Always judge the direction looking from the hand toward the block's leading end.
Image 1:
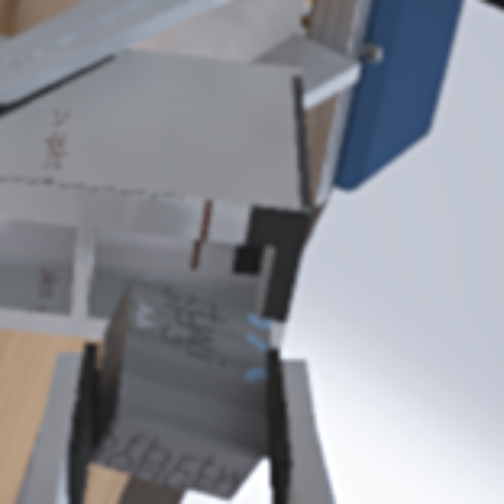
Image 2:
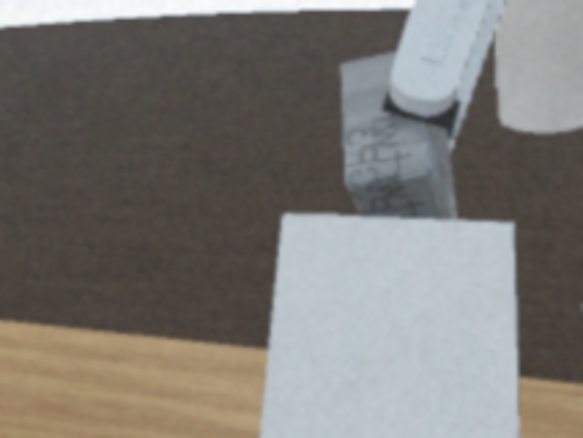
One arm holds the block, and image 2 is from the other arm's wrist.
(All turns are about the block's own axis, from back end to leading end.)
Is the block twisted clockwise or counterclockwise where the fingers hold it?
clockwise
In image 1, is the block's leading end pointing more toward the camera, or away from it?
away
